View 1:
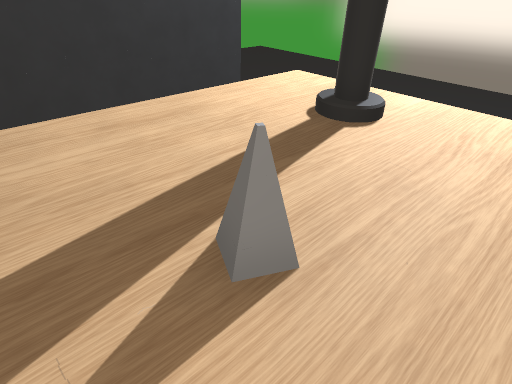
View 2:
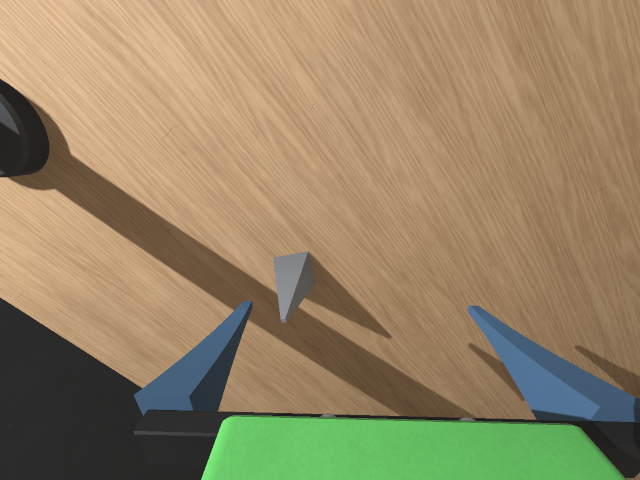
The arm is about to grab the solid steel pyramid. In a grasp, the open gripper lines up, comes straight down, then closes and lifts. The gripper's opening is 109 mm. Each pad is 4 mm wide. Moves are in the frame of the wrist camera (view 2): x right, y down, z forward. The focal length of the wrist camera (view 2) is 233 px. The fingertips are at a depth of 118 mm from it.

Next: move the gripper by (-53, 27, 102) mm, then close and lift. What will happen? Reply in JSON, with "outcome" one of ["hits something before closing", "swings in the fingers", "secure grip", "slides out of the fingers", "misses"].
{"outcome": "secure grip"}

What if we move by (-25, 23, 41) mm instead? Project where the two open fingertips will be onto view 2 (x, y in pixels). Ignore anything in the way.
(233, 320) and (393, 323)

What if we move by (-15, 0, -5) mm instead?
(219, 306) and (445, 311)

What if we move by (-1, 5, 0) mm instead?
(249, 314) and (465, 318)

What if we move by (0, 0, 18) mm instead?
(261, 295) and (448, 299)

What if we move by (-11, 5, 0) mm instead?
(230, 314) and (445, 318)

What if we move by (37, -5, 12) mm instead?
(325, 289) and (521, 292)

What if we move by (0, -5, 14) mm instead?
(259, 287) and (452, 291)

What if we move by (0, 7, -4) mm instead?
(249, 320) and (474, 324)
